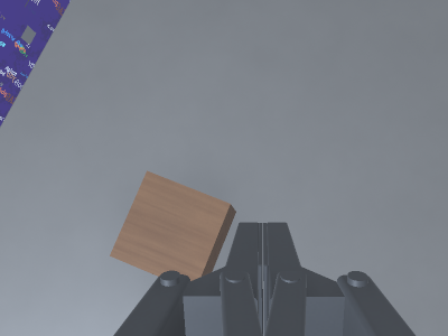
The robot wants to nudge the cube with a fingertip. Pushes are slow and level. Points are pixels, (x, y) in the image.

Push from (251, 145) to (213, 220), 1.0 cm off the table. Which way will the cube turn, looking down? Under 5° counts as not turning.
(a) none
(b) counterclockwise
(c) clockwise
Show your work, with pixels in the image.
In the image, it goes mostly down.
The center of mass is at (179, 231). Projected to the push's height, it's at (184, 232).
The push's line passes right of the center of mass.
Pushing down, right of the center of mass, turns it clockwise.
Answer: c
